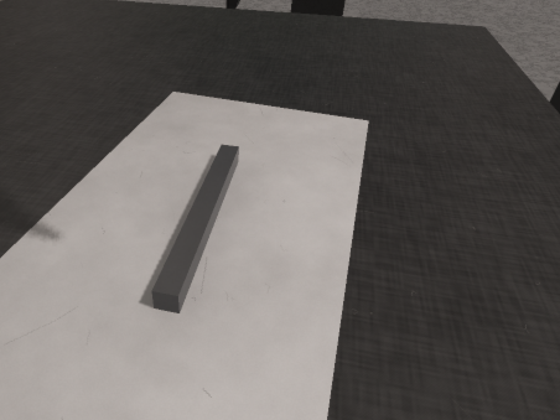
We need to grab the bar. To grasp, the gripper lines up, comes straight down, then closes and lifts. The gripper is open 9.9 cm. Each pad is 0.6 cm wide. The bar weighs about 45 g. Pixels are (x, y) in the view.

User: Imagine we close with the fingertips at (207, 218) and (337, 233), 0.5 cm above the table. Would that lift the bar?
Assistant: No.
